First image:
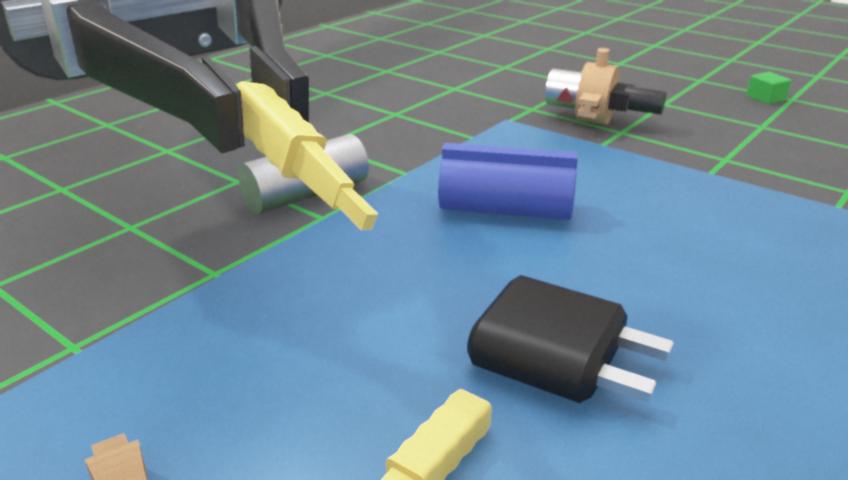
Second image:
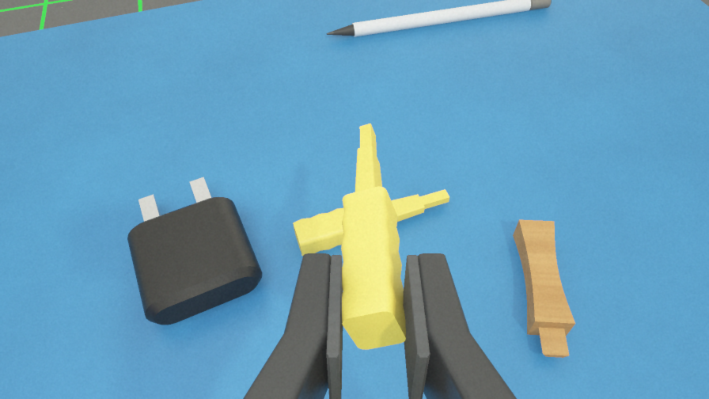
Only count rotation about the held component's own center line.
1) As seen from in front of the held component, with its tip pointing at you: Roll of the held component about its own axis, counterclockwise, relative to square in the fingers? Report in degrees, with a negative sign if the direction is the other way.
-19.7

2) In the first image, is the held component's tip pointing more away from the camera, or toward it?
Toward

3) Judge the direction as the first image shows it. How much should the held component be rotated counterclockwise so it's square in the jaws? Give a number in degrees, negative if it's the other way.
19.7

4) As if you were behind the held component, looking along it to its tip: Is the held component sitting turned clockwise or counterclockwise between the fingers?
Counterclockwise

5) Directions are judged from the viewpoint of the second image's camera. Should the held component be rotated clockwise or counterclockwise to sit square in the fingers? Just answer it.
Clockwise
